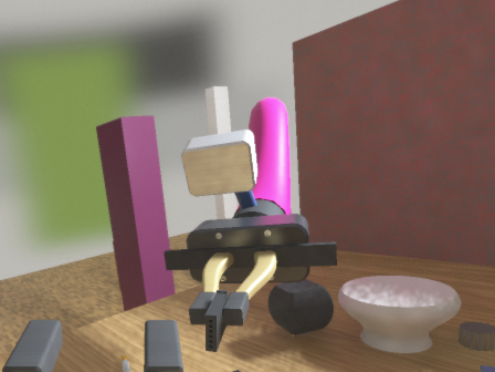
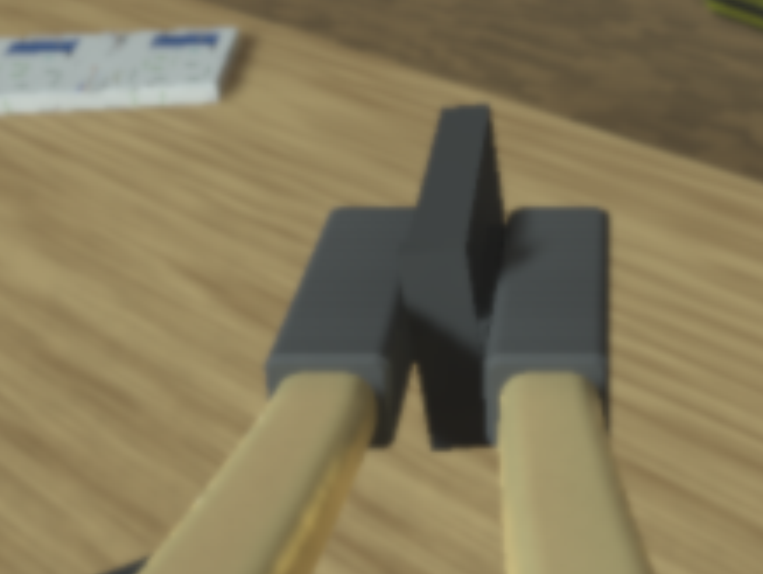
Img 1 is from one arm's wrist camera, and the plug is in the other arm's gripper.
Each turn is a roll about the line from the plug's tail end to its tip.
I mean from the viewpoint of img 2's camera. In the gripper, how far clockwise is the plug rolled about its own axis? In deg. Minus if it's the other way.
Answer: -5
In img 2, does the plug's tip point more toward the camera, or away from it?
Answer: Away
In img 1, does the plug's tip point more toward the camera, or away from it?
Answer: Toward
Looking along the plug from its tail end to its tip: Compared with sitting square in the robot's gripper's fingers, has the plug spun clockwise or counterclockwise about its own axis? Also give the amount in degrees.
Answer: 5° counterclockwise
